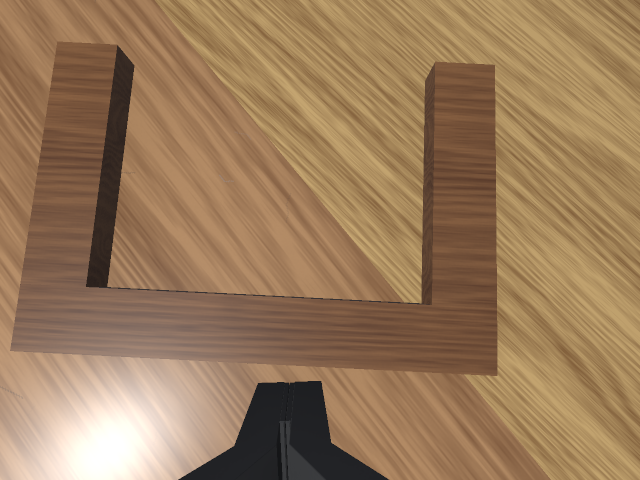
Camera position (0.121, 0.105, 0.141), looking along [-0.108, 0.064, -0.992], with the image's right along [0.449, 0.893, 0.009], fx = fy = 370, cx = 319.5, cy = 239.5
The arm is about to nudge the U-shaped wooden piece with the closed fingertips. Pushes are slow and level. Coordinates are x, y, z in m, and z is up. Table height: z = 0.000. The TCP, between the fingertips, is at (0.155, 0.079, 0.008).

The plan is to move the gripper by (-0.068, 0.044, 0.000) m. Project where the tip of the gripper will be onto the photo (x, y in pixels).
(318, 182)

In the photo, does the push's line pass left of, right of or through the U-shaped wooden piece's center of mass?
Right of it

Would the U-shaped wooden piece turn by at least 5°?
Yes.
